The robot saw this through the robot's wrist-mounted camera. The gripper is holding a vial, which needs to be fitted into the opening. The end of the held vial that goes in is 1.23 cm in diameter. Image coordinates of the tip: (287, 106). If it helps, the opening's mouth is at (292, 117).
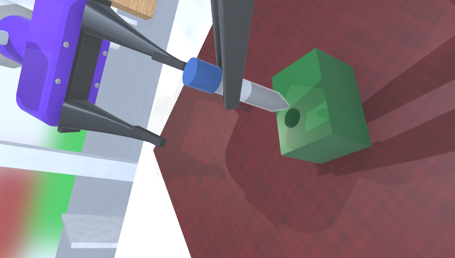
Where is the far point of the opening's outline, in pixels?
(285, 115)
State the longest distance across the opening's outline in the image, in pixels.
21 px
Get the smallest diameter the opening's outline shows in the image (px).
15 px
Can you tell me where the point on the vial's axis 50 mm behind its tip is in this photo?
(221, 82)
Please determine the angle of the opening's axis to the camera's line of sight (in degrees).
46°
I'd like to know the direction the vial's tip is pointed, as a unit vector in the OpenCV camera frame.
[0.81, 0.21, 0.55]
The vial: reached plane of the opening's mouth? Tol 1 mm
No
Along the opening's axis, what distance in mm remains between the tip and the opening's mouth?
11.1 mm
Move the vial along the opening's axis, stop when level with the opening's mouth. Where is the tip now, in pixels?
(300, 110)
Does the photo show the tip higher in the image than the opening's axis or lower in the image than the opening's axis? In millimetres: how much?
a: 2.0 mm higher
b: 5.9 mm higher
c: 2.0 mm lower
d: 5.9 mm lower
b
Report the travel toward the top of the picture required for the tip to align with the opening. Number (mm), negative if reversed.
-5.9
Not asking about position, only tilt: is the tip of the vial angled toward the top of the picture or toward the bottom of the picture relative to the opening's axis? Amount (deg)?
Down, 1°
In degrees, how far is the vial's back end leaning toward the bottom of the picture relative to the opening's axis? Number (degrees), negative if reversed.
-1
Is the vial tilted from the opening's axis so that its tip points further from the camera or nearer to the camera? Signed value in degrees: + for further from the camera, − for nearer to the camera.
0
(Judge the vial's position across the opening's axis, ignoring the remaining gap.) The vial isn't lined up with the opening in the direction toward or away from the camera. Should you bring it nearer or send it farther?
Farther
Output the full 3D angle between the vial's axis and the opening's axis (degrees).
1°
